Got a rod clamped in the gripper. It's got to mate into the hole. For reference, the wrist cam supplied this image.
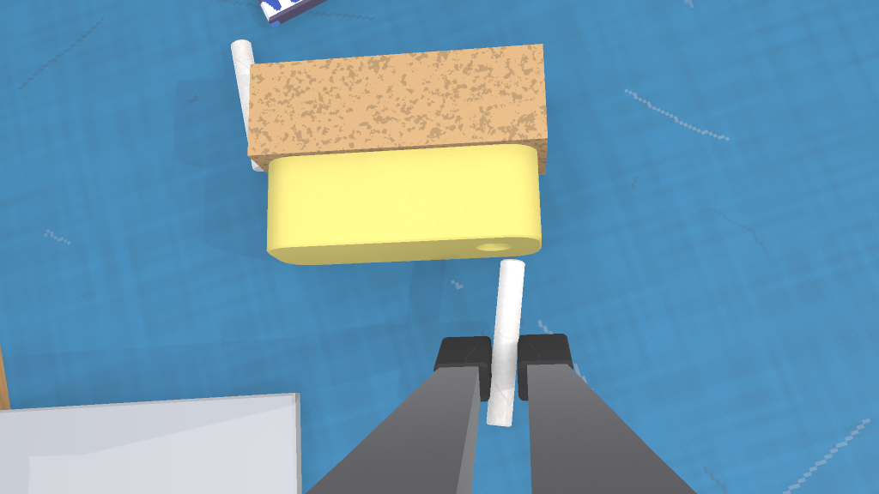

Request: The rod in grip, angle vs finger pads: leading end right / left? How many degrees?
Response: Right, 7 degrees

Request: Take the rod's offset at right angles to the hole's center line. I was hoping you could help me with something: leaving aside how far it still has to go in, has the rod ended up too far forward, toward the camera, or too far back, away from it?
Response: forward

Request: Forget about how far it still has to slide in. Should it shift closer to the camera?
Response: No
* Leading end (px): (512, 261)
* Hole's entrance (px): (494, 247)
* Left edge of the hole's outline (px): (479, 247)
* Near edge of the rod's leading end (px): (512, 258)
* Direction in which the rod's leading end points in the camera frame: [0.10, -0.97, 0.20]
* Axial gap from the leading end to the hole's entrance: 3.7 mm
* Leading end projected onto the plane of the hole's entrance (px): (512, 242)
